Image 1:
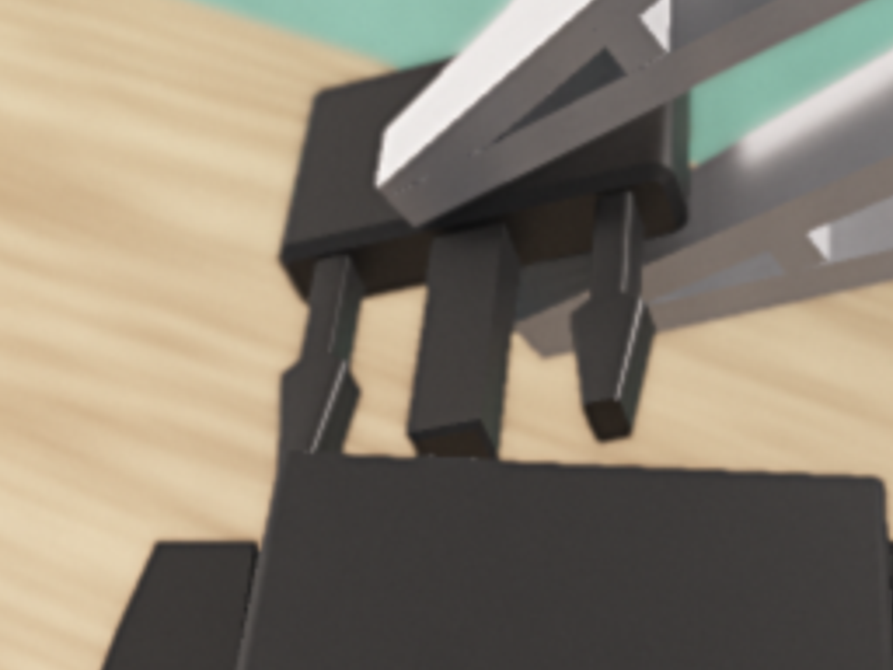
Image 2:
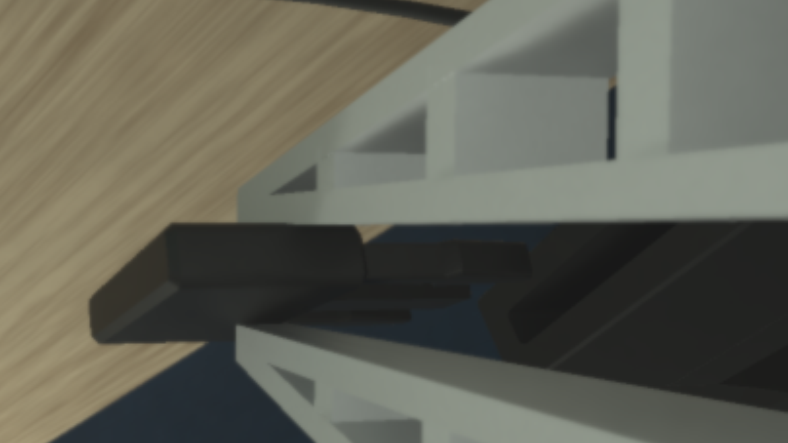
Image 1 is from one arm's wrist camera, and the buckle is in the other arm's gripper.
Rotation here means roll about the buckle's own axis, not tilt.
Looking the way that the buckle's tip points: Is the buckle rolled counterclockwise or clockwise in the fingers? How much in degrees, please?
counterclockwise, 18°
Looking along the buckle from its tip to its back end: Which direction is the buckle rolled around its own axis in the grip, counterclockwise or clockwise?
clockwise
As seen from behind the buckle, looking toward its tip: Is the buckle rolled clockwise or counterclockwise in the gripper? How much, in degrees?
counterclockwise, 18°
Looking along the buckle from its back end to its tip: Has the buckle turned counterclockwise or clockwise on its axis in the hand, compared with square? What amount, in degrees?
counterclockwise, 18°
